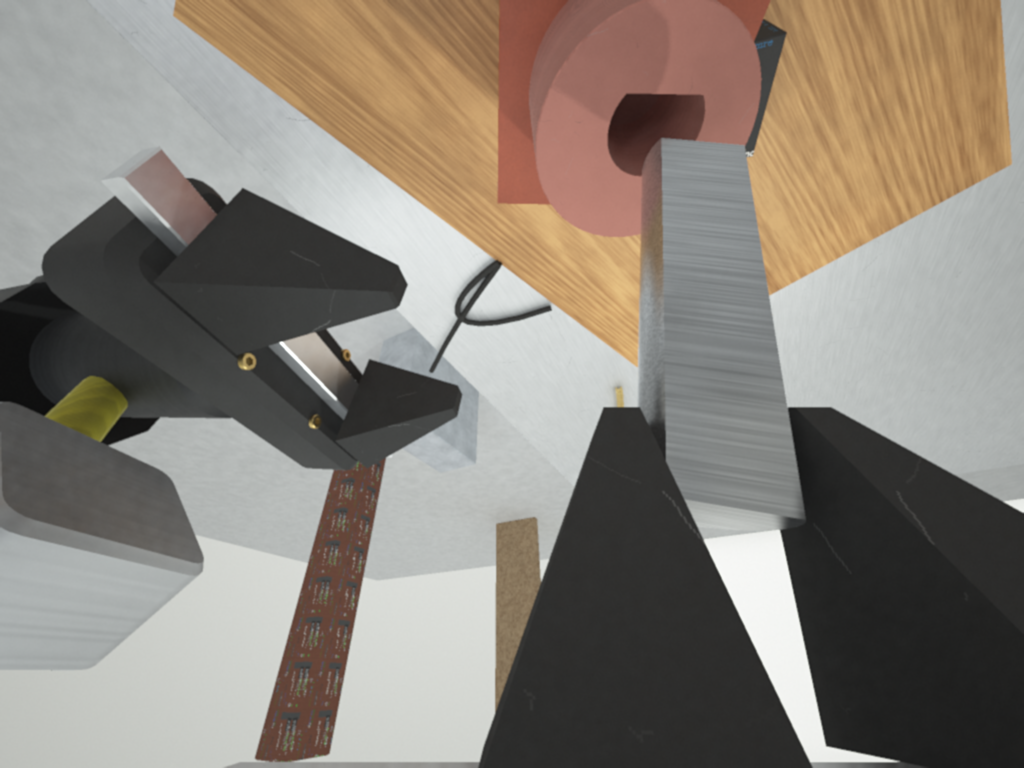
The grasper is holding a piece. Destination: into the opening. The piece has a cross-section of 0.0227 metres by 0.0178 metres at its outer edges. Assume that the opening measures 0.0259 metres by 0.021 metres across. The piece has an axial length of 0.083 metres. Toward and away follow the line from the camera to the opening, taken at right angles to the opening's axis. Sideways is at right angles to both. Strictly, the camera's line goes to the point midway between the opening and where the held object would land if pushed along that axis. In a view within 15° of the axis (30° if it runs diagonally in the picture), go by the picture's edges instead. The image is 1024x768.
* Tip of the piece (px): (690, 167)
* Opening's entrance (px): (654, 128)
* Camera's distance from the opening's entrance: 13.7 cm
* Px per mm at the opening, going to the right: 4.4
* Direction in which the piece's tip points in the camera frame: [0.17, -0.88, 0.43]
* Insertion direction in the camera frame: [0.00, -0.80, 0.60]
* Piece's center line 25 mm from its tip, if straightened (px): (726, 224)
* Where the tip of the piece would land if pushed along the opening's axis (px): (667, 130)
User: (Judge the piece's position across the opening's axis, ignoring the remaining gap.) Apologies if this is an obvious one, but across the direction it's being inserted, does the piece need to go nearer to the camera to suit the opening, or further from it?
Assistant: nearer
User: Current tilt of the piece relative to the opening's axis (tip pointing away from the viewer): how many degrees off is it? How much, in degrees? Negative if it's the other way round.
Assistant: 0
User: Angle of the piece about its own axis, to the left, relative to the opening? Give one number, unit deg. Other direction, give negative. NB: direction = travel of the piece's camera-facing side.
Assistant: 1
